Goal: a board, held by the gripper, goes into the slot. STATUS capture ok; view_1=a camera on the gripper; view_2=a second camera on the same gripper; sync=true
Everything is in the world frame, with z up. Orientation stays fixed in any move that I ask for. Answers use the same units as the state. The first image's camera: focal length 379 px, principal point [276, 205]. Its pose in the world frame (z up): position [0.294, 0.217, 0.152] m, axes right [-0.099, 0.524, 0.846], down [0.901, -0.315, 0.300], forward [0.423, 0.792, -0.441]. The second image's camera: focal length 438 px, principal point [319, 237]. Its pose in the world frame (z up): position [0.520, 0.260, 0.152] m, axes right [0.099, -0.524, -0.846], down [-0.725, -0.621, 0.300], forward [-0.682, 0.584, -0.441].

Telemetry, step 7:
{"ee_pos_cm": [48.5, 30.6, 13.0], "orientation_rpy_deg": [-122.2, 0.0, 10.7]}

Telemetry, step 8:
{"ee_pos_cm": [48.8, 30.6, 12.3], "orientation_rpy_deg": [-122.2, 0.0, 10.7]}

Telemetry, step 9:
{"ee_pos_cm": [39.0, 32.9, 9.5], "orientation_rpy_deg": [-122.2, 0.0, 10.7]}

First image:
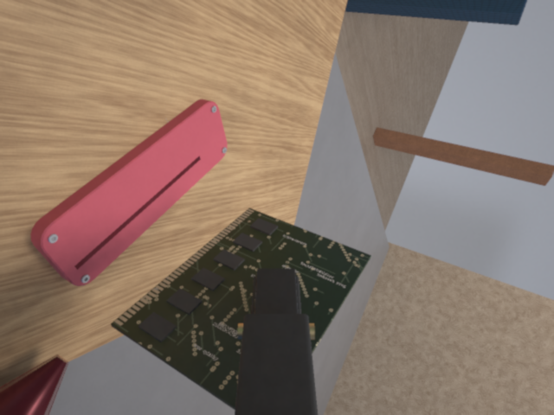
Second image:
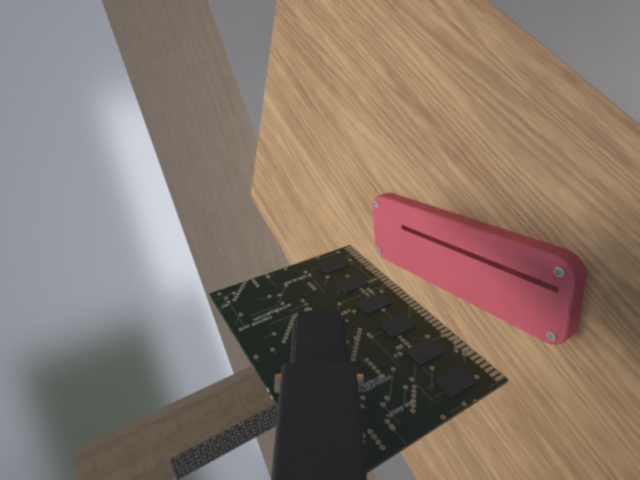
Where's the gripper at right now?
[39.0, 32.9, 9.5]

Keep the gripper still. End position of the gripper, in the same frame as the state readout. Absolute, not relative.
[39.0, 32.9, 9.5]

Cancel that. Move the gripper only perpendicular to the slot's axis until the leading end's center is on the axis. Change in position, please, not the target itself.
[-0.6, 1.3, 0.0]

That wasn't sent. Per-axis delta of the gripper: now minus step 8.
[-9.8, 2.3, -2.8]
